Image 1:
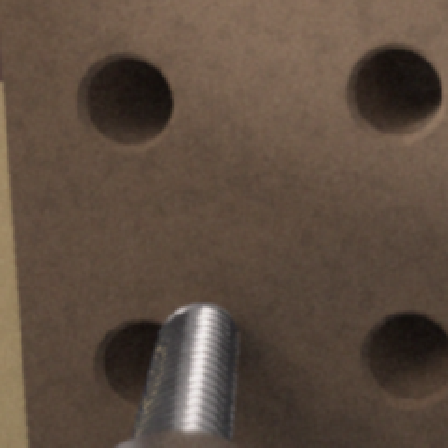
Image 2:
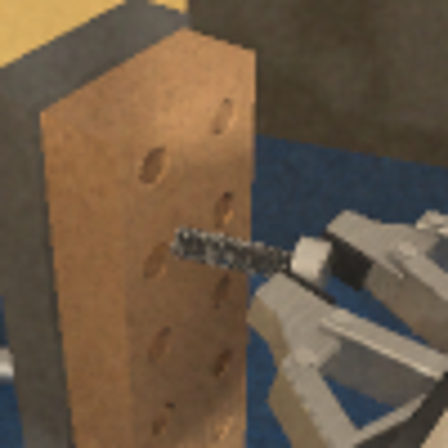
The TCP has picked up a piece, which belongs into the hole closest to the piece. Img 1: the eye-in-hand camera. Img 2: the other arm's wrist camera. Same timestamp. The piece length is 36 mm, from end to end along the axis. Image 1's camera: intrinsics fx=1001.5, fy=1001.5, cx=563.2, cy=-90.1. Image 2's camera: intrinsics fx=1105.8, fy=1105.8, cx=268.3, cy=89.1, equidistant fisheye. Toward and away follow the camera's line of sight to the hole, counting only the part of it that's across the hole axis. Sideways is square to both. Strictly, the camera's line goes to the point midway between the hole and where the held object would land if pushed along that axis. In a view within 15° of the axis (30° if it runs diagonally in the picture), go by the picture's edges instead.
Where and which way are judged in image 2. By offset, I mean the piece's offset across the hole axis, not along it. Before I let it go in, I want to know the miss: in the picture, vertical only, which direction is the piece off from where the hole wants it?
Up
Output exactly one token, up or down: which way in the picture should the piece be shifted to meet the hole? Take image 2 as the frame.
down
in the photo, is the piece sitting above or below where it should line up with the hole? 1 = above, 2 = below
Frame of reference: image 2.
1
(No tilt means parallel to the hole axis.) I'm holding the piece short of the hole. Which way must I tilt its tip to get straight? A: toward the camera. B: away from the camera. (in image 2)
B
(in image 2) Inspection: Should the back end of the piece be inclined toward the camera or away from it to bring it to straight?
The back end should be inclined 13° toward the camera.
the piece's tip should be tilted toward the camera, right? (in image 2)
no
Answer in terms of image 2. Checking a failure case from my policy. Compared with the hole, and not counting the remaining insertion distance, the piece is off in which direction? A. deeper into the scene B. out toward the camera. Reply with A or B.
A
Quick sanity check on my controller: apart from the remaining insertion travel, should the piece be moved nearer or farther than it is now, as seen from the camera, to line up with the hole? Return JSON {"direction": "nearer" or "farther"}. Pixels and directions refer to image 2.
{"direction": "nearer"}
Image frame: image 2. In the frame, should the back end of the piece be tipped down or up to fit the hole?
down
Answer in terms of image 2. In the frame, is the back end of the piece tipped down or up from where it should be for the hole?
up
